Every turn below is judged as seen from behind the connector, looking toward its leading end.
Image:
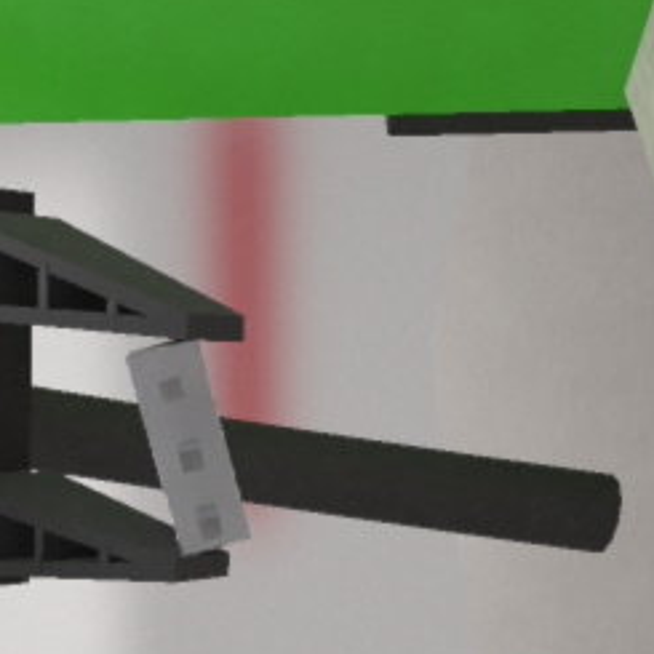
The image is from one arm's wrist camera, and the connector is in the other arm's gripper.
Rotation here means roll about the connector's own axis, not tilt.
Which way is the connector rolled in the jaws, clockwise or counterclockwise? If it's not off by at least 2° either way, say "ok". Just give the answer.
clockwise

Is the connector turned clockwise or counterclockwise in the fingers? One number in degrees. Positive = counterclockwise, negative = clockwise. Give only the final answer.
-19
